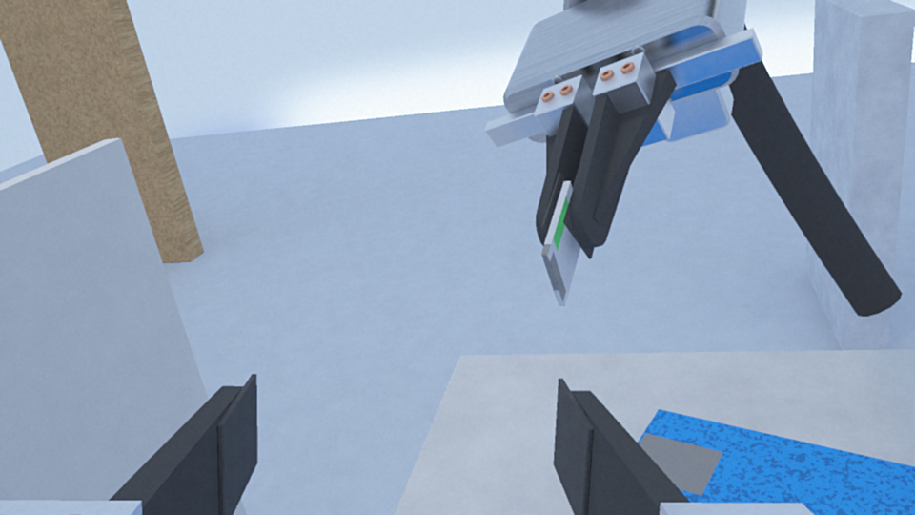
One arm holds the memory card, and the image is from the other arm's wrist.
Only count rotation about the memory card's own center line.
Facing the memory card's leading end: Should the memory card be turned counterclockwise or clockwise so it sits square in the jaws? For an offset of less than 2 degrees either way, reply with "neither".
counterclockwise
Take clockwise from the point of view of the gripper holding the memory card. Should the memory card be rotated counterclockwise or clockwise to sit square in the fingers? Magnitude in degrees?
clockwise, 17 degrees
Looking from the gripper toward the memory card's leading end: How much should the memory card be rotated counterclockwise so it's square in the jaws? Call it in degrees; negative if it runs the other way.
-17
